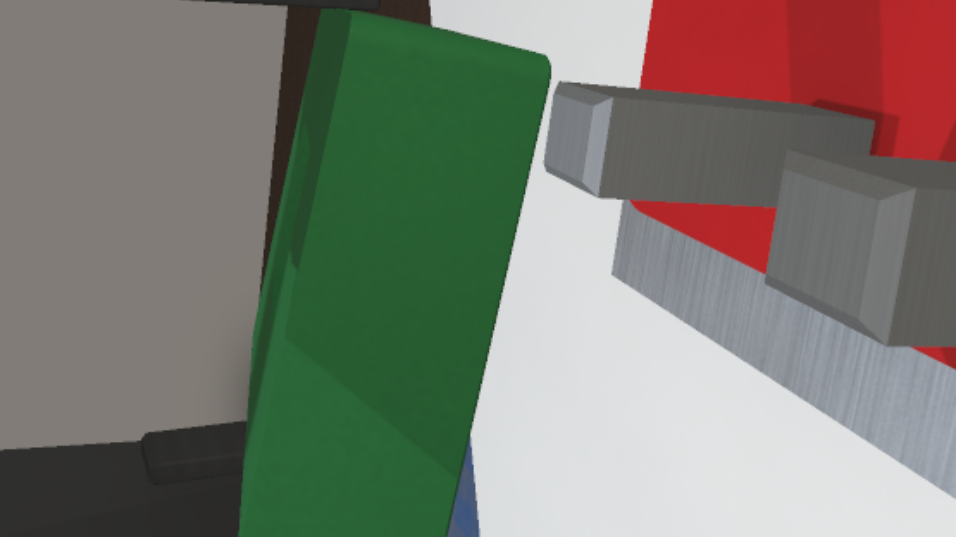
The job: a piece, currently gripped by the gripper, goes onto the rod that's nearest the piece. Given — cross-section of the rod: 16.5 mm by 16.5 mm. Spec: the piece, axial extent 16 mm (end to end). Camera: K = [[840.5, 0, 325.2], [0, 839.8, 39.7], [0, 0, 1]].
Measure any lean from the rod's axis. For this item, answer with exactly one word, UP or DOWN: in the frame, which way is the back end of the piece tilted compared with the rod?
UP
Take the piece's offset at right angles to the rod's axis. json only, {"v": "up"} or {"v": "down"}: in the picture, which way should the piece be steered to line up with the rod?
{"v": "up"}
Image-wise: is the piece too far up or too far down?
Too far down
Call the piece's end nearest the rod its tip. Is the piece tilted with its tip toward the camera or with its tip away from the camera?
It's tilted 10° with its tip toward the camera.
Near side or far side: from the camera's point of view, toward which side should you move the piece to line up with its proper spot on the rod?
Near side
